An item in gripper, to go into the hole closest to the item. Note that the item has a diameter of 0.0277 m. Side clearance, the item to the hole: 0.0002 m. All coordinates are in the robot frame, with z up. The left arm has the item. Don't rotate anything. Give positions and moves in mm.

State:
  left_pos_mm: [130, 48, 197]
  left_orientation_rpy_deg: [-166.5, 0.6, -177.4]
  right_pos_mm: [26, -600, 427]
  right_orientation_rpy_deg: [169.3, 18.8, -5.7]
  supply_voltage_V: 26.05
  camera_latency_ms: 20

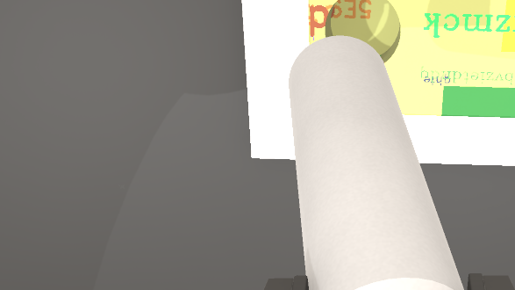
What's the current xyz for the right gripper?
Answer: [26, -600, 427]
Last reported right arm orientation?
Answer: [169.3, 18.8, -5.7]
